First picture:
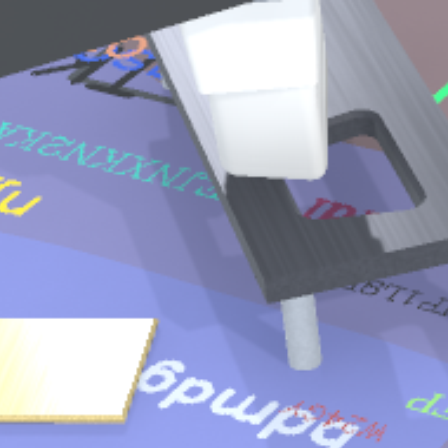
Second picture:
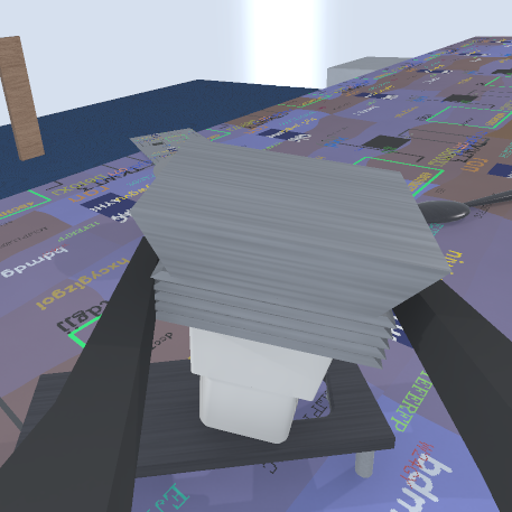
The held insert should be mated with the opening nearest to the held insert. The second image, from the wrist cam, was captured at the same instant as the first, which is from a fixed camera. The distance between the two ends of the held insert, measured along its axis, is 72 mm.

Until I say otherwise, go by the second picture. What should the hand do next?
Swing the held insert's top 10 degrees left, pivoting on its tip. Roll it 16 degrees counterclockwise, as seen from its top. Move the held insert 12 mm right and 9 mm farther from the camera. Then guide it straight in.
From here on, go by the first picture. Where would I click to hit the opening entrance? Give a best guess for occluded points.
(341, 166)
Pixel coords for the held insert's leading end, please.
(275, 123)
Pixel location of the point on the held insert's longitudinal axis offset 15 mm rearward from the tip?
(263, 46)
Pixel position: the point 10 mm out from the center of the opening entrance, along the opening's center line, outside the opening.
(335, 109)
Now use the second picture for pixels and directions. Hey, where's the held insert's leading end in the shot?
(244, 411)
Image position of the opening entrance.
(283, 394)
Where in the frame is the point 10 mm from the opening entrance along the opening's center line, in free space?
(282, 369)
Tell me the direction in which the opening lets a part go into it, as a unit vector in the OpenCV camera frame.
[0.07, 0.92, 0.38]
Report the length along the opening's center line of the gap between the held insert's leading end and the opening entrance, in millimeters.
3
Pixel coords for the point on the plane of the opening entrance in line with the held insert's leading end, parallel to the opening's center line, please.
(245, 417)
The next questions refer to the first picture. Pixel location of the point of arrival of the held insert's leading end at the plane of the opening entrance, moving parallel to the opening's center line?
(277, 137)
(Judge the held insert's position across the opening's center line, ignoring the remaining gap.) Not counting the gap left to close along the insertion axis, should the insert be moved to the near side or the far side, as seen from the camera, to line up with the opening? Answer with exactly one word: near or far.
near
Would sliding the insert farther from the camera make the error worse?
Yes
